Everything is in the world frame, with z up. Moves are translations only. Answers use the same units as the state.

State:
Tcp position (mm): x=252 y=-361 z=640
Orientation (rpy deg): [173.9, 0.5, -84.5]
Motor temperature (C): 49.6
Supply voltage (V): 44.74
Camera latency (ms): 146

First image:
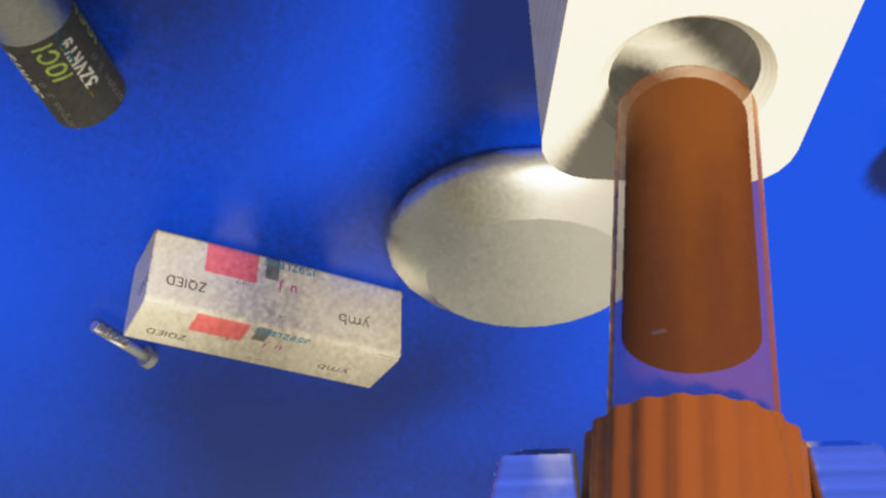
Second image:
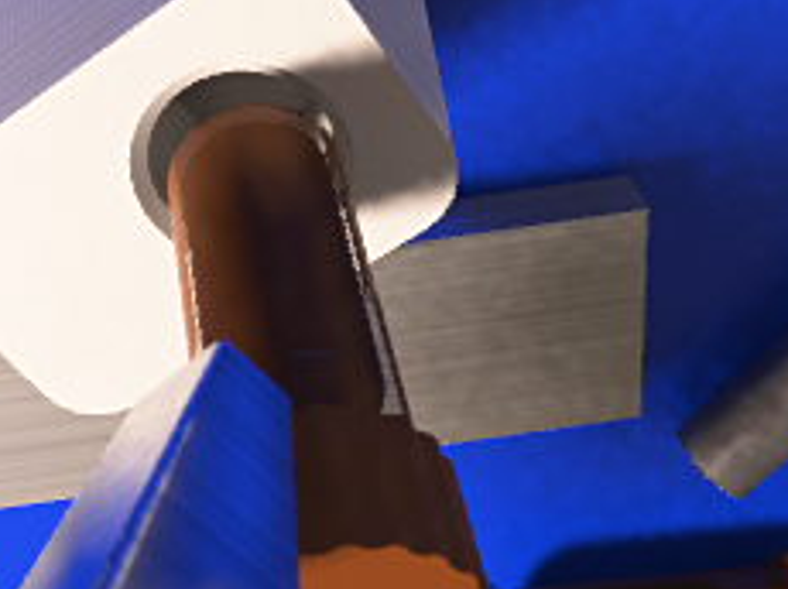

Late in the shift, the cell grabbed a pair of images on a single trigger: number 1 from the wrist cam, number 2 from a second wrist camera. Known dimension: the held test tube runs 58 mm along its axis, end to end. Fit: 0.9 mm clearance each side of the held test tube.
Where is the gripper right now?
x=252 y=-361 z=640
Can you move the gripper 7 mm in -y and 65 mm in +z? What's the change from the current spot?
x=0 y=-7 z=65
